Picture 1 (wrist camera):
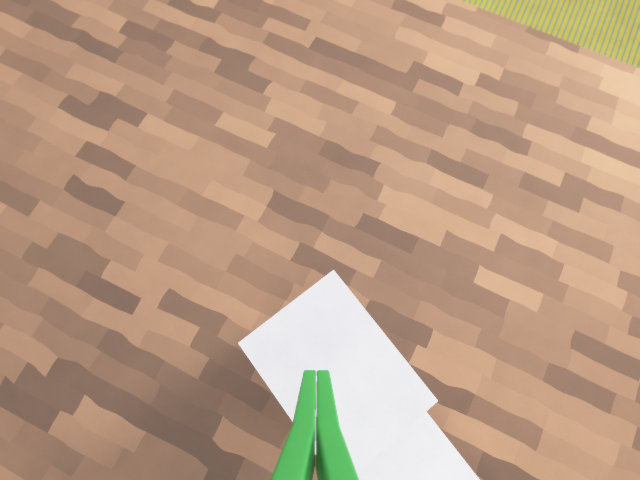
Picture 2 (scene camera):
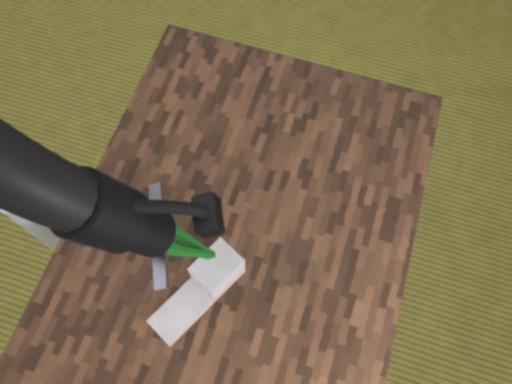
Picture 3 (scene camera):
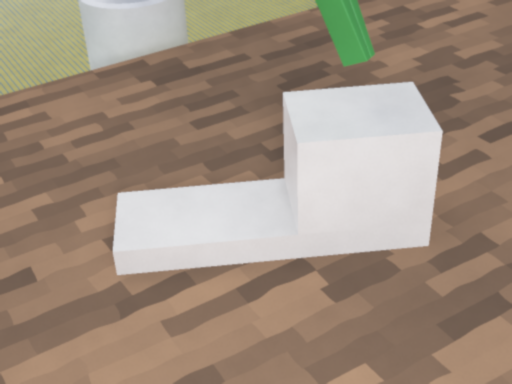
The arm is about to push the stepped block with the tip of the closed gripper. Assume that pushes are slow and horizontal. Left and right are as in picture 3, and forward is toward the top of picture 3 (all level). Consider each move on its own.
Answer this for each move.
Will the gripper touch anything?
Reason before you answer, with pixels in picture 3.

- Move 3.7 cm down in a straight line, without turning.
Path of the gripper's tip: [359, 60] to [356, 129]
Height above the table: 8.8 cm to 5.0 cm
After 1.9 cm, a finger hits the stepped block at [342, 102].
Answer: Yes.

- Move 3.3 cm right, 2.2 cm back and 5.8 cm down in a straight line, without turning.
Path of the gripper's tip: [359, 60] to [427, 187]
Height above the table: 8.8 cm to 3.0 cm
After 2.4 cm, a finger hits the stepped block at [367, 109].
Answer: Yes.

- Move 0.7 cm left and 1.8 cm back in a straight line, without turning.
Path of the gripper's tip: [359, 60] to [348, 78]
Height above the table: 8.8 cm to 8.8 cm
Nothing is in the way.
Answer: No.

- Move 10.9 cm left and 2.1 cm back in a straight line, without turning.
Path of the gripper's tip: [359, 60] to [118, 88]
Height above the table: 8.8 cm to 8.8 cm
Nothing is in the way.
Answer: No.

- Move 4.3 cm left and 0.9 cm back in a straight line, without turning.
Path of the gripper's tip: [359, 60] to [266, 72]
Height above the table: 8.8 cm to 8.8 cm
Nothing is in the way.
Answer: No.
